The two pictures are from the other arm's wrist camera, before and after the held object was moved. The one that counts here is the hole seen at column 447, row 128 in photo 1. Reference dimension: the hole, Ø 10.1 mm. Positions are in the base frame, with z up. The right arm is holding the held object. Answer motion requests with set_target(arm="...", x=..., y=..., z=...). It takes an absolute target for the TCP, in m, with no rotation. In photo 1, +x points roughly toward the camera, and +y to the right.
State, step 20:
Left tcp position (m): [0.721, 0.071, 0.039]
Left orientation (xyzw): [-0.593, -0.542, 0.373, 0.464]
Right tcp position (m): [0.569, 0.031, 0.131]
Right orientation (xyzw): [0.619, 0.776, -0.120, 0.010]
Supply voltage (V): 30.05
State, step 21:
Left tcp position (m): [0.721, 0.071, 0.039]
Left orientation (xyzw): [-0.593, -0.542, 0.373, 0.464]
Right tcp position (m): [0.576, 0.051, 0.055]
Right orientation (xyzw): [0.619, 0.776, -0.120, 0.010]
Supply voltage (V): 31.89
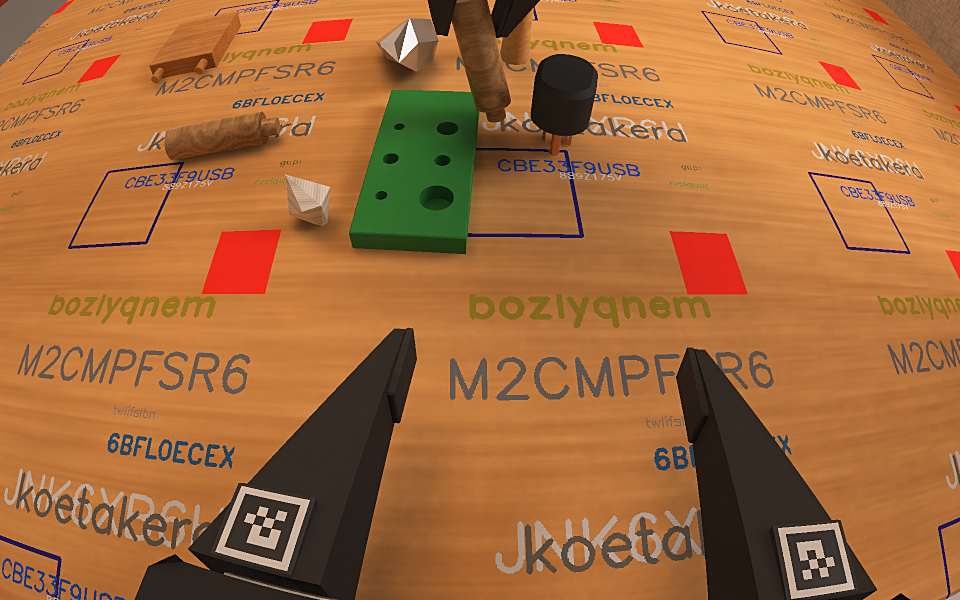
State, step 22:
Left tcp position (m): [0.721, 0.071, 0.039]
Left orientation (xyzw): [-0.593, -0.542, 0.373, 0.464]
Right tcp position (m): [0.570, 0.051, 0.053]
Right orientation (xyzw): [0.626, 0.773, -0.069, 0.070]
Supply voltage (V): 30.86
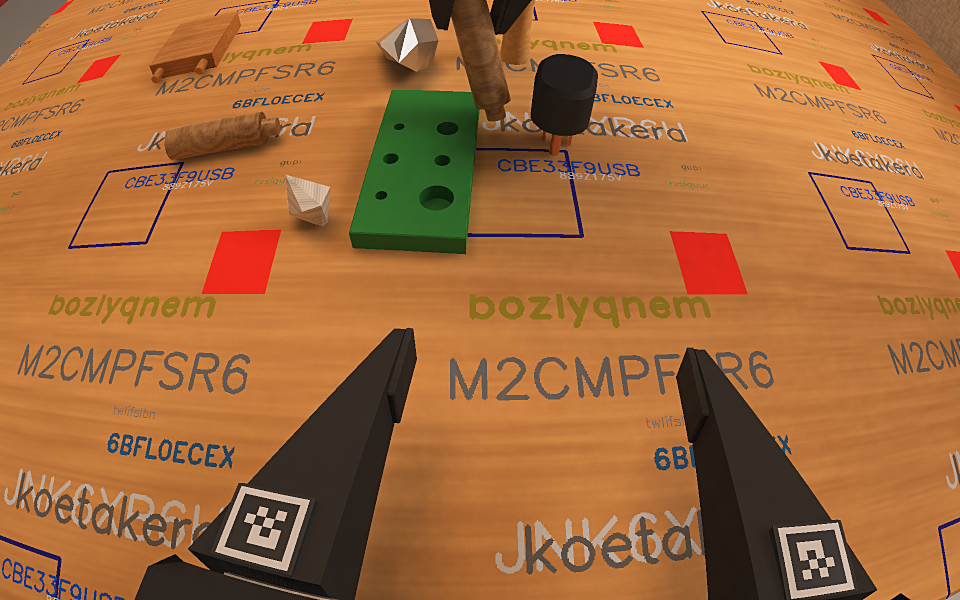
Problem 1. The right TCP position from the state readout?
[0.570, 0.051, 0.053]
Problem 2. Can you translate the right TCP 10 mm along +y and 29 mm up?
set_target(arm="right", x=0.570, y=0.061, z=0.082)
